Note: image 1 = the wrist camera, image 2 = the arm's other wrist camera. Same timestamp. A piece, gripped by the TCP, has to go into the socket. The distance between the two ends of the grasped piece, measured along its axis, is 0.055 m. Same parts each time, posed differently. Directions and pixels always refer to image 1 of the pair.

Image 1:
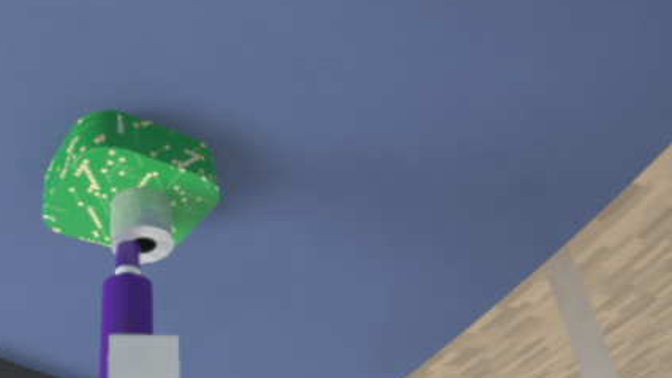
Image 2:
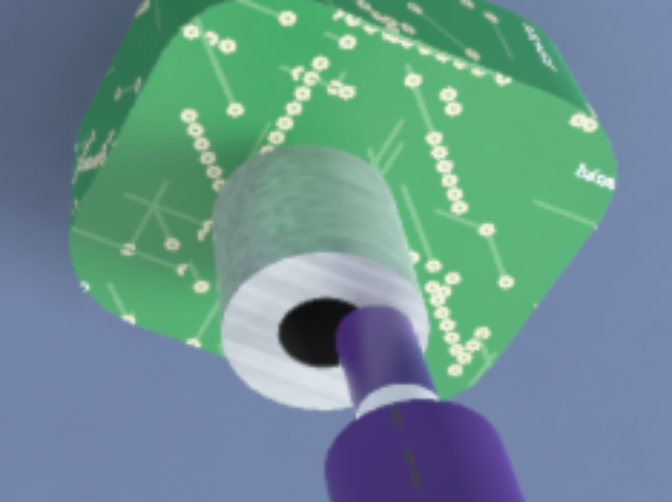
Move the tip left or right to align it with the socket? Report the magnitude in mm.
Right, 3 mm
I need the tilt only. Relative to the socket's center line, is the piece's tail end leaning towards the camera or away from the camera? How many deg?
0°
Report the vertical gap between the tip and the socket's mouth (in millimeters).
0 mm

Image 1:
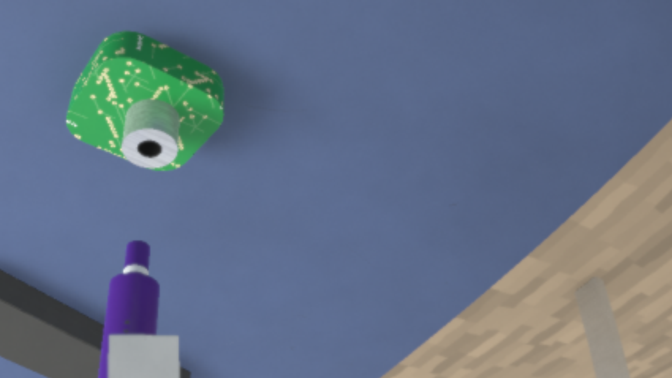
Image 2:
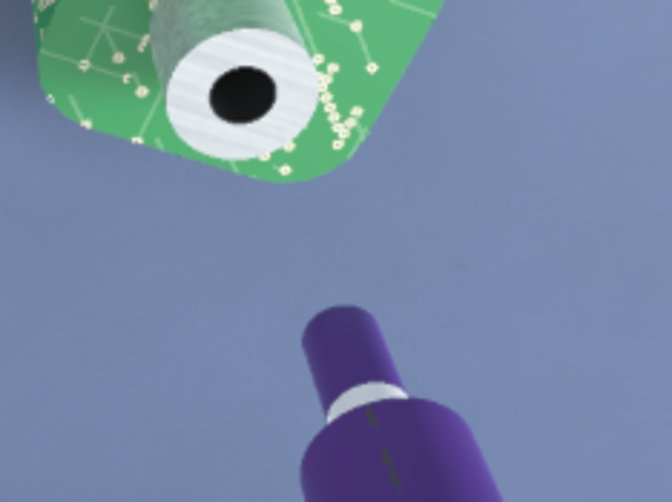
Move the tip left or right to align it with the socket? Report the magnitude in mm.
0 mm
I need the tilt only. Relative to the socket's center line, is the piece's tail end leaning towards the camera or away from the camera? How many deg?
0°
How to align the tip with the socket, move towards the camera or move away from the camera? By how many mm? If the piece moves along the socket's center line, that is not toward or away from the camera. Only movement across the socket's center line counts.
Towards, 1 mm
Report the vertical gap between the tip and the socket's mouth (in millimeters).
30 mm

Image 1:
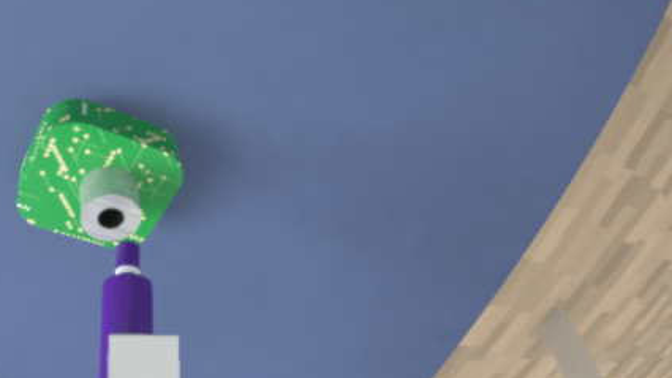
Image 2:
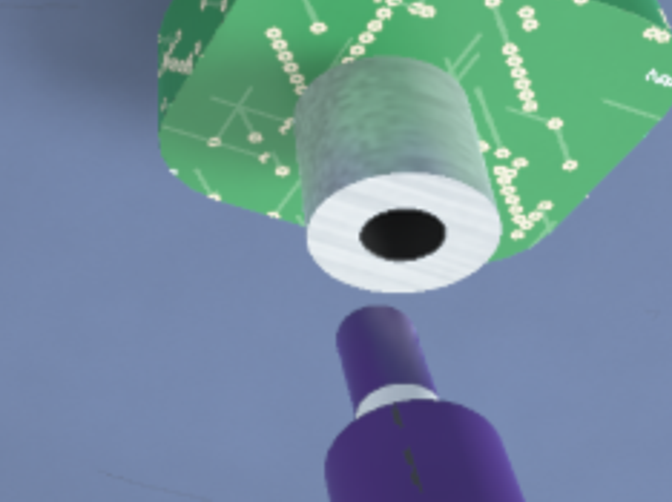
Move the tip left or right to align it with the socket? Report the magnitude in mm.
Left, 3 mm
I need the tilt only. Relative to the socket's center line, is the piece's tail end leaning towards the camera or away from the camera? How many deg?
Away, 12°
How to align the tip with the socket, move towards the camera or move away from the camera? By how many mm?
Towards, 1 mm
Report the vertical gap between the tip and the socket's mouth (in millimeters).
9 mm

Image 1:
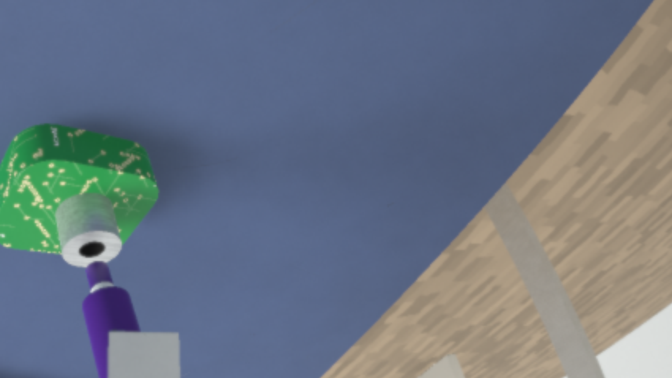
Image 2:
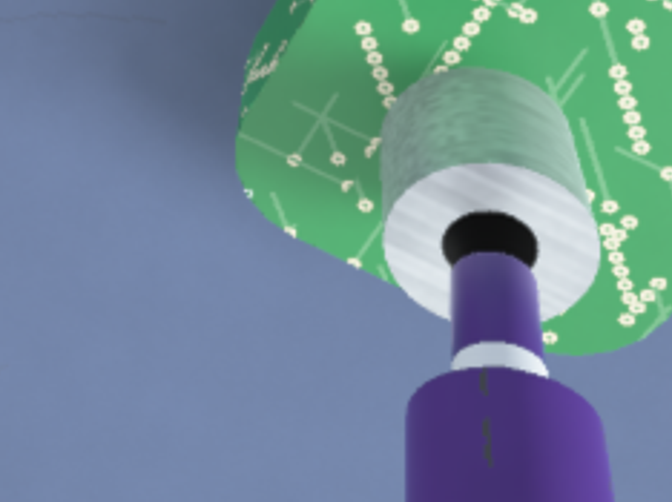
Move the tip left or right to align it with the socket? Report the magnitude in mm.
0 mm
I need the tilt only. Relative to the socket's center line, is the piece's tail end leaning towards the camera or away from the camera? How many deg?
Towards, 9°
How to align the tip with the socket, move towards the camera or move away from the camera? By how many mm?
Towards, 1 mm
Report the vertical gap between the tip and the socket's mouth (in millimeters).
4 mm

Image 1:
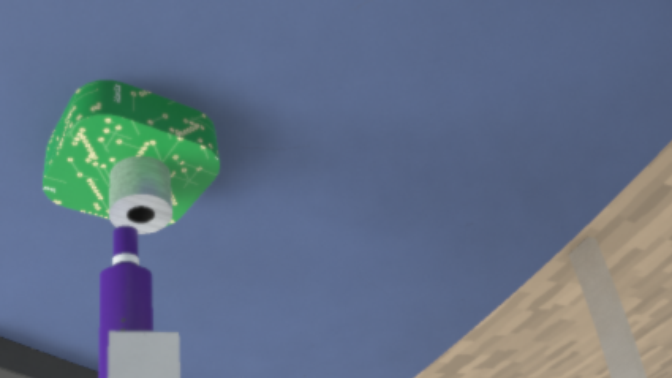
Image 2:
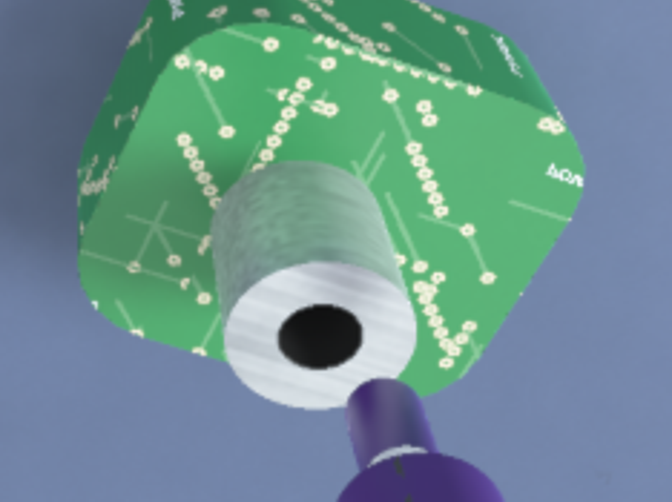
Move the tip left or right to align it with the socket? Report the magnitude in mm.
Right, 3 mm
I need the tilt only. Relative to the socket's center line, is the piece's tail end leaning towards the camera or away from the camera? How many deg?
Away, 9°
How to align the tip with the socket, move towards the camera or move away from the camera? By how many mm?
Away, 1 mm
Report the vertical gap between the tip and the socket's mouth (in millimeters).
5 mm
